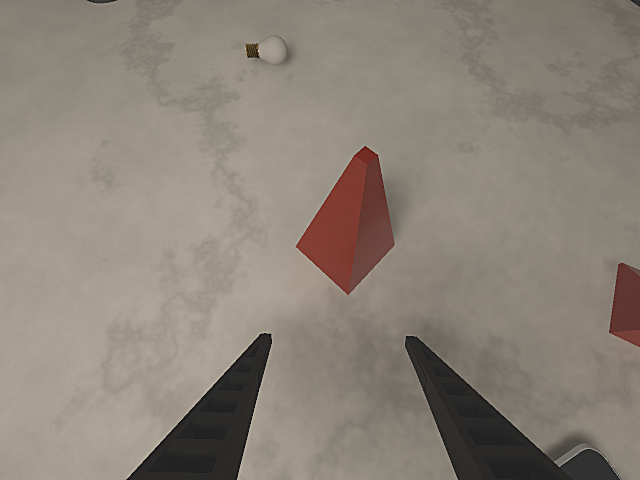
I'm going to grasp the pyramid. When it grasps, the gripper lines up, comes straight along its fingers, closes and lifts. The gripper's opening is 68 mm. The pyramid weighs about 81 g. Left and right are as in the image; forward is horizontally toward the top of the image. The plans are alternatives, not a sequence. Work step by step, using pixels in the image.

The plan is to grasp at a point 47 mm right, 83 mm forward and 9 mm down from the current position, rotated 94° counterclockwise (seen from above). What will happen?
Open fingertips: (396, 165) and (414, 256)
Their height above the table: 22 mm
Way in: clear.
Between the pads: nothing. They close 11 mm short of it.
Answer: The fingers miss it, and close on air.

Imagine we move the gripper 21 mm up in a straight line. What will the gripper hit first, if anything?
Path of the gripper's tip: (338, 339) to (341, 336)
Height above the table: 32 mm to 53 mm
Nothing is in the way.
Answer: Nothing
